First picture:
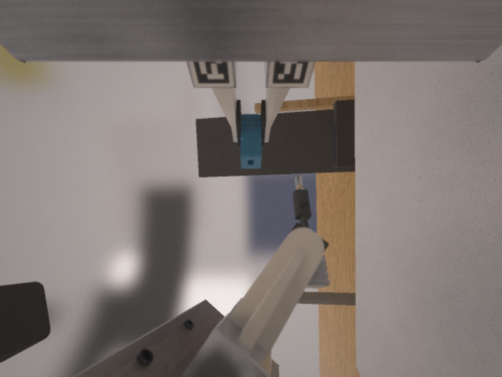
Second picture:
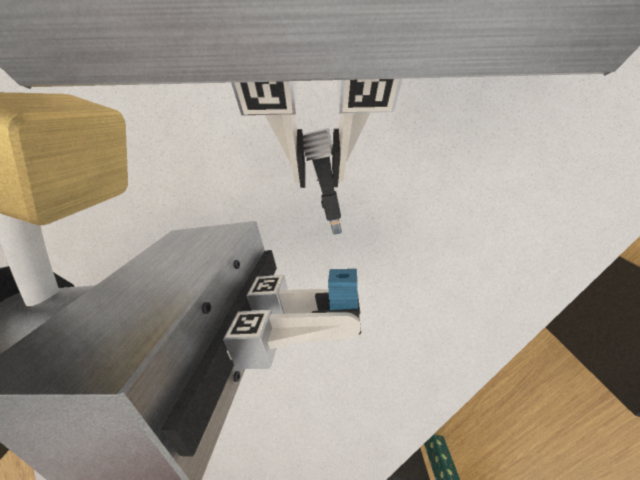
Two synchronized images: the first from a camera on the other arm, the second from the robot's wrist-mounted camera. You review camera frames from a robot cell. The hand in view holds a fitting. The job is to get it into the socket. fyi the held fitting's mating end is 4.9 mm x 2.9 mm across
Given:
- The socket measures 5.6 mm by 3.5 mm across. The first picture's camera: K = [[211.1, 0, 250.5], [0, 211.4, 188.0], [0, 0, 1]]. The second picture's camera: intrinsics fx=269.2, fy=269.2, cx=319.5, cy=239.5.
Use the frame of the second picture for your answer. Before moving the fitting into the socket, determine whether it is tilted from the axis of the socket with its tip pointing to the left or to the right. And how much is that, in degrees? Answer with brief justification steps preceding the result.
Tip at (337, 233)
30 mm back along its center line: (324, 174)
If it were straight, that would be at (333, 173)
The difference has a component of 9.1 px to the left
At about 2.21 px/mm, that's 9.1 / 2.21 = 4.1 mm
Its rear end leans asin(4.1 / 30) = 8° that way, so its tip points to the right
Final answer: right, 8 deg
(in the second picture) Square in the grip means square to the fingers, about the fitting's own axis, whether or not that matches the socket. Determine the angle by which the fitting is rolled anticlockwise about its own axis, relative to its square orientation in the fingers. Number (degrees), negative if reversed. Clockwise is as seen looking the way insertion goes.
-8
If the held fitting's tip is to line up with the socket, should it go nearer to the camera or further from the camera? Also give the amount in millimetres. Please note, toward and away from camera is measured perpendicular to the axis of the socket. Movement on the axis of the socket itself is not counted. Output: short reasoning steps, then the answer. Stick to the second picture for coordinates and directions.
The second picture: tip at (337, 233), socket at (342, 275)
The first picture: tip at (298, 177), socket at (251, 162)
Let g be the gap along the axis, d the offset away from the second picture's camera, and s the offset to the right in the second picture
s ≈ -1.3 mm
In the second picture it looks 21.2 mm out along the axis: 0.82 g + 0.57 d = 21.2
In the first picture it looks 23.0 mm across the axis (right is positive): 1.0 d + 0.07 s = 23.0
Solving: g = 9.8 mm, d = 23.1 mm
Final answer: nearer, 23.1 mm
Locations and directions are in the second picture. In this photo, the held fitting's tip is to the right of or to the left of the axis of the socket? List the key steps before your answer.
Tip at (337, 233), socket at (342, 275)
Gap along the axis ≈ 9.8 mm
Pushed straight in, it lands at (338, 250)
Its miss has a component of 2.8 px to the left
Scale that way ≈ 2.09 px/mm
Offset = 2.8 / 2.09 = 1.3 mm
Final answer: left
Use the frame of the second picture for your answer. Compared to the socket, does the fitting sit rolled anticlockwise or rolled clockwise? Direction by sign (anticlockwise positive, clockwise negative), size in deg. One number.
-2
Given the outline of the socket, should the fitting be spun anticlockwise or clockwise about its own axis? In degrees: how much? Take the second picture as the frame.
anticlockwise, 2 deg
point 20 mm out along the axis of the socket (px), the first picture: (251, 199)
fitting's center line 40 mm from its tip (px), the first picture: (309, 263)
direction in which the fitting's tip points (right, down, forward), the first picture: [0.00, -0.87, 0.50]
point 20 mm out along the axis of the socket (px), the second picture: (340, 234)
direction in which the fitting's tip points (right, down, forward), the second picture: [0.22, 0.87, 0.43]
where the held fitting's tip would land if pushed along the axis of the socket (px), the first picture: (296, 160)
